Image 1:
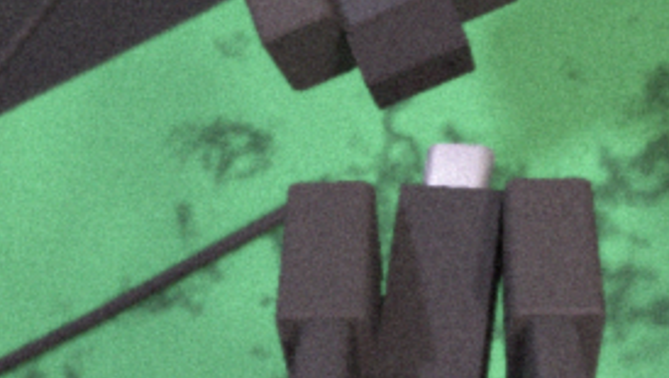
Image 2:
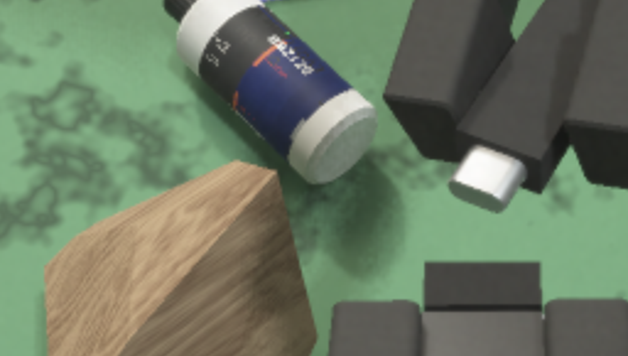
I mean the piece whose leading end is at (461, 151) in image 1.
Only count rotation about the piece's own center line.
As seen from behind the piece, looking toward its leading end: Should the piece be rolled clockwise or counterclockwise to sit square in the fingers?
Clockwise
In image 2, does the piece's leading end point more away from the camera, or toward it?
Toward
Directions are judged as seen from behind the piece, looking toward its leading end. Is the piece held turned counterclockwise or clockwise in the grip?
Counterclockwise
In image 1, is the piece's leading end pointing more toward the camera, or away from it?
Away
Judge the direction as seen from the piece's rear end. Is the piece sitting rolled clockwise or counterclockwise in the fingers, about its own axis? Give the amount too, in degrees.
7 degrees counterclockwise
